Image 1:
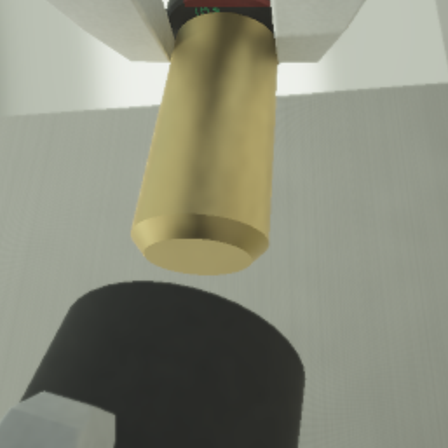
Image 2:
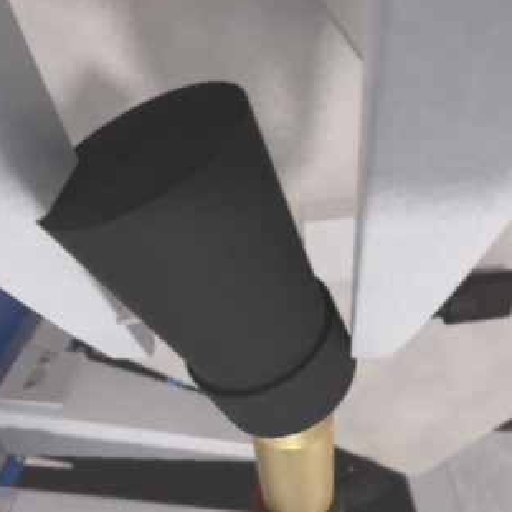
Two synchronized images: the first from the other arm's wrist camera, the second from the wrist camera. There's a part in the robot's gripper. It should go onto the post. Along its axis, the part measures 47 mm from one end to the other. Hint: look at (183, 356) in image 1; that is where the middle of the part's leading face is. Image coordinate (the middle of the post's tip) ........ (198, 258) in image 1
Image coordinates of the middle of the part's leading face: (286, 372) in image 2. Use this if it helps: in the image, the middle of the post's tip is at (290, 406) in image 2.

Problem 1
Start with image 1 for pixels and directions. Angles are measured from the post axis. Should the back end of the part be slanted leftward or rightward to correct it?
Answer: It should be slanted rightward.
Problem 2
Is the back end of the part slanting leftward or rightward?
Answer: It slants leftward.
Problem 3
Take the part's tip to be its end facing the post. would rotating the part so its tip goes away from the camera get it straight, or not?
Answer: no
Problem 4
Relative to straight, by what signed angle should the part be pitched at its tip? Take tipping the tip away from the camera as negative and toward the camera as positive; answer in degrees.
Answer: +16°
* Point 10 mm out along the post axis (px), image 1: (184, 354)
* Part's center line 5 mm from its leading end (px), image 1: (167, 408)
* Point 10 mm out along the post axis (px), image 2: (286, 372)
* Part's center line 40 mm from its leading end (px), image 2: (169, 195)
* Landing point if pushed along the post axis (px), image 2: (289, 406)
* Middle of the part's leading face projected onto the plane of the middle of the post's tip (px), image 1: (197, 258)
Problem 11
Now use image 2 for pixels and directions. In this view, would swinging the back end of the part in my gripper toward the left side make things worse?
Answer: Yes
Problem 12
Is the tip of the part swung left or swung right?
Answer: It's swung right.
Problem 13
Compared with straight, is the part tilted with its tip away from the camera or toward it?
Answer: It's tilted with its tip away from the camera.
